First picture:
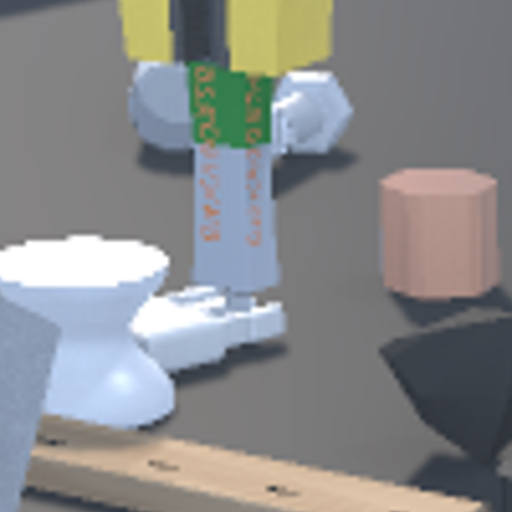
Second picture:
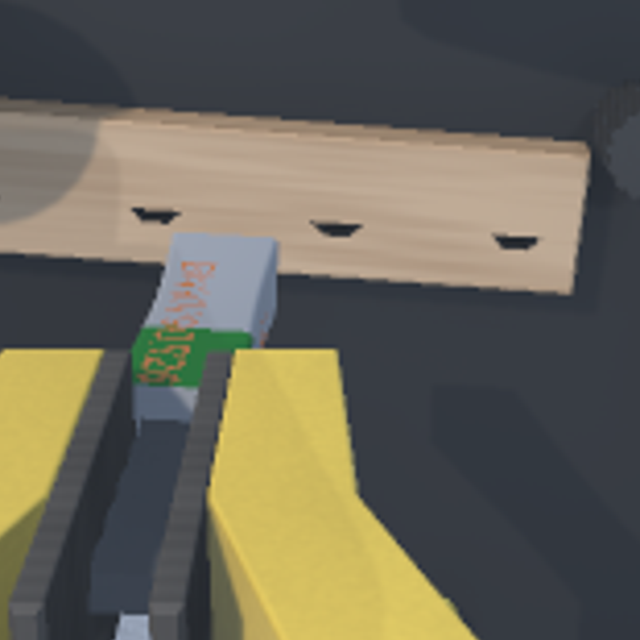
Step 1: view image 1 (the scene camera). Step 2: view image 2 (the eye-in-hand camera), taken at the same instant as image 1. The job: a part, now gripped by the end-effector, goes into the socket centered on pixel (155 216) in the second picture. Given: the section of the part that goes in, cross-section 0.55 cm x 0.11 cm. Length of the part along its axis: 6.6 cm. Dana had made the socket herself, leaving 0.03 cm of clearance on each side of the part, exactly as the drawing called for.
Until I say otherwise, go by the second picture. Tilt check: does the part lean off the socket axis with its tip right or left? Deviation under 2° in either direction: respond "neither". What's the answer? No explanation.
neither

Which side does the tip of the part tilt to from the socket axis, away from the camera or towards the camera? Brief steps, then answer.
Tip at (228, 260)
50 mm back along its center line: (164, 477)
If it were straight, that would be at (170, 506)
The difference has a component of 26.0 px towards the camera
At about 10.08 px/mm, that's 26.0 / 10.08 = 2.6 mm
Its rear end leans asin(2.6 / 50) = 3° that way, so its tip points away from the camera
Final answer: away

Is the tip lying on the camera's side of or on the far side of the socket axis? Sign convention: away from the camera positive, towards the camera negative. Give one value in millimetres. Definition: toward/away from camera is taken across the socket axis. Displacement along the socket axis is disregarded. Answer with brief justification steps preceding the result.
The second picture: tip at (228, 260), socket at (155, 216)
The first picture: tip at (236, 309), socket at (162, 466)
Let g be the gap along the axis, d the offset away from the second picture's camera, and s the offset to the right in the second picture
s ≈ 10.9 mm
In the second picture it looks 1.9 mm out along the axis: 0.41 g + 0.91 d - 0.06 s = 1.9
In the first picture it looks 27.2 mm out along the axis: 0.95 g - 0.2 d - 0.25 s = 27.2
Solving: g = 29.3 mm, d = -10.4 mm
Final answer: -10.4

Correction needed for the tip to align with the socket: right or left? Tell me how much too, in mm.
10.9 mm left

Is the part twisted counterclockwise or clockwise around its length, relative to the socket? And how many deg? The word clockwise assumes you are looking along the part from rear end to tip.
Can't tell exactly from this view: somewhere between 4° clockwise and 24° counterclockwise. A closer look or another angle would help.
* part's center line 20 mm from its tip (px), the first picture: (233, 197)
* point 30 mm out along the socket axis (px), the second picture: (118, 311)
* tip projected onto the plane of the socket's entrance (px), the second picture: (248, 173)
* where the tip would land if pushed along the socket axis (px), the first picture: (244, 466)

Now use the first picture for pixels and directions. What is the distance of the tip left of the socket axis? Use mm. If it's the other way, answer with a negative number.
-15.1

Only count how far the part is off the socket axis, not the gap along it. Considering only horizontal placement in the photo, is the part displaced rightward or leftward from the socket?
It's displaced rightward.
